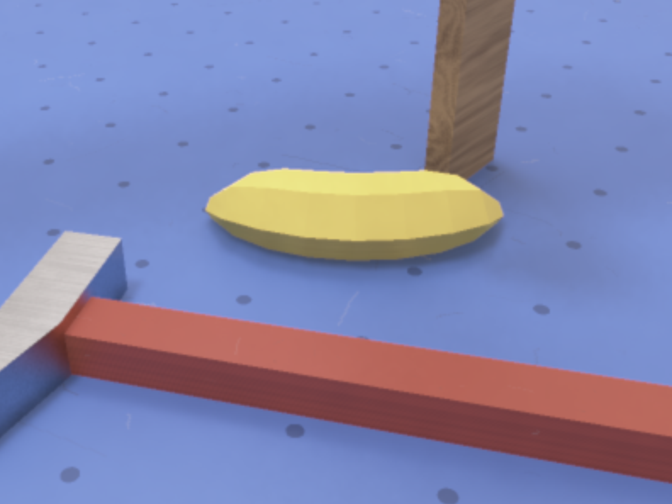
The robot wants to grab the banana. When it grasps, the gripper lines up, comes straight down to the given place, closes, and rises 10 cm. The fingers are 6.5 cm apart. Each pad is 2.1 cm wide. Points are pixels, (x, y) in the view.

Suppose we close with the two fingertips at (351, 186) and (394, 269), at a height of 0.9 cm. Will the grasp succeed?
Yes
